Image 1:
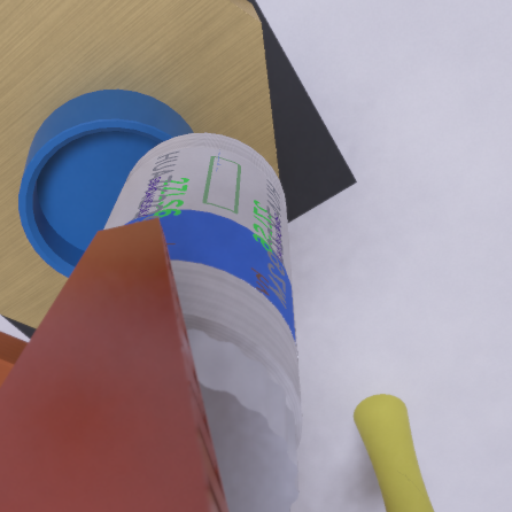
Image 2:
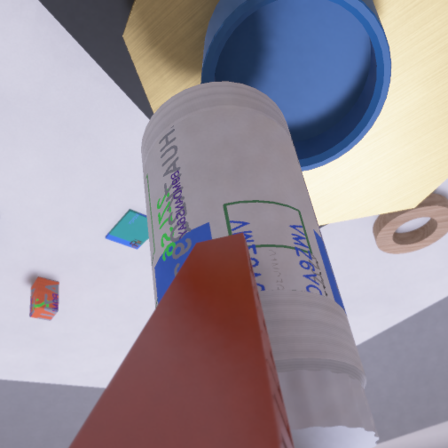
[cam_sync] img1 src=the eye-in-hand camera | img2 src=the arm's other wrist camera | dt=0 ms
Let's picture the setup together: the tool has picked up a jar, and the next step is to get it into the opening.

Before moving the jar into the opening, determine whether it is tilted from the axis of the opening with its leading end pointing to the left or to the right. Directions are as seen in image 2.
left

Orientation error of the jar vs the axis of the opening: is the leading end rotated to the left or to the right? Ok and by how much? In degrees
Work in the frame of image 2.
9 degrees left

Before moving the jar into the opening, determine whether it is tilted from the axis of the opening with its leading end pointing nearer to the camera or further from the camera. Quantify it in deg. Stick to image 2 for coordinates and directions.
8 degrees nearer

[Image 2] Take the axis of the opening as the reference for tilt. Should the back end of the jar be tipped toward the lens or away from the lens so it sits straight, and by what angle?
Toward the lens, 8°

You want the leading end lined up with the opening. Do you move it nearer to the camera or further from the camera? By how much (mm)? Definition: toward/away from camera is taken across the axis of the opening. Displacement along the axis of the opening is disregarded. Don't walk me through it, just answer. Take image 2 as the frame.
8.1 mm nearer

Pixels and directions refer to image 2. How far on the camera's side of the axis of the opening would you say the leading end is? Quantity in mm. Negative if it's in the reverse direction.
-8.1
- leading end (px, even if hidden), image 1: (201, 214)
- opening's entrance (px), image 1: (115, 214)
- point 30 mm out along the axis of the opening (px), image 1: (113, 268)
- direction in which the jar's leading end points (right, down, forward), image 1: [0.15, -0.60, 0.79]
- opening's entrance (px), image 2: (294, 92)
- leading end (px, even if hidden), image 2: (215, 147)
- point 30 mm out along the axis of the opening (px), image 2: (300, 144)
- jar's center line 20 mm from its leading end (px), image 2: (223, 191)
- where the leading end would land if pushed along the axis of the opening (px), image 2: (216, 120)
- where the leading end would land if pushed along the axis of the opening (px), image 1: (197, 186)
